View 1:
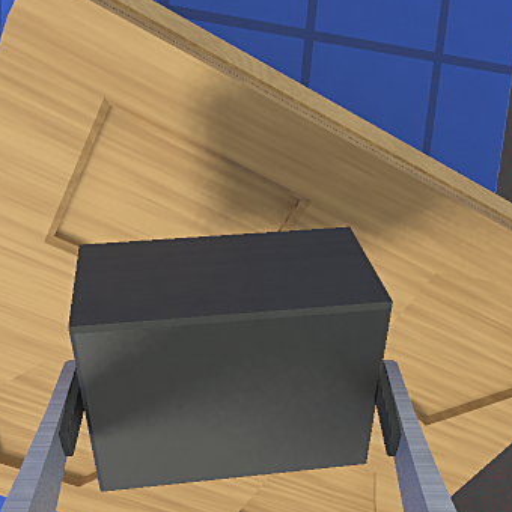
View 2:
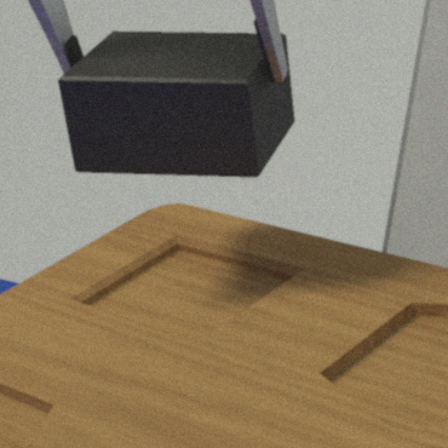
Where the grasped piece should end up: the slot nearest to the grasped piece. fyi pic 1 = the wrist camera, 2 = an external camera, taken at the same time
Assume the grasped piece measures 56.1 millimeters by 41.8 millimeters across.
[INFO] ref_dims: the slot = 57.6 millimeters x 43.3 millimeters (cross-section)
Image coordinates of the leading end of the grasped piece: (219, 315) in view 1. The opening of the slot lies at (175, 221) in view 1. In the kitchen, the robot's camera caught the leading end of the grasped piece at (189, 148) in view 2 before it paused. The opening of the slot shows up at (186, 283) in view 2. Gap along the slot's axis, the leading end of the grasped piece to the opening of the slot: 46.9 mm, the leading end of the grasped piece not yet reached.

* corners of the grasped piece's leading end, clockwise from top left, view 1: (84, 246), (344, 228), (329, 372), (108, 392)
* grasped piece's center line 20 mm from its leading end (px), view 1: (229, 372)
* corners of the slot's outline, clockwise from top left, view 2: (78, 297), (176, 238), (296, 270), (199, 336)
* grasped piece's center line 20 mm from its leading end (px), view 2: (180, 86)
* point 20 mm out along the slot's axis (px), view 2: (172, 229)
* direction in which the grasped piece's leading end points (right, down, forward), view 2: [0.03, 0.88, 0.48]
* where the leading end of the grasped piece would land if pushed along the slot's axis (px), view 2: (223, 280)
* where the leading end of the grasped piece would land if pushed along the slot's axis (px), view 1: (218, 216)
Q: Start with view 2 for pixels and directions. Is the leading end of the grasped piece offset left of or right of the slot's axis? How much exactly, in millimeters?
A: 12 mm right
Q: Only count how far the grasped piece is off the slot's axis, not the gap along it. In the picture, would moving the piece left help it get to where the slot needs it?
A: Yes
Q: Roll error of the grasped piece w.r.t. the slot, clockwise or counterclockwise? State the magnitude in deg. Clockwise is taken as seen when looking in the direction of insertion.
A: 29 degrees counterclockwise
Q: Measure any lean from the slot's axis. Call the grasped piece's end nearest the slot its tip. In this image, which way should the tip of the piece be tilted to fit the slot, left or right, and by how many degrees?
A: Right, 6 degrees
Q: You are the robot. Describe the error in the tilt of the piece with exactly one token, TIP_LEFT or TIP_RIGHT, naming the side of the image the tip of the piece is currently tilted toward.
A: TIP_LEFT
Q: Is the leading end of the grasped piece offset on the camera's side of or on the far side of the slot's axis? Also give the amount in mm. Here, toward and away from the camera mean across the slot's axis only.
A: 4 mm to the camera's side
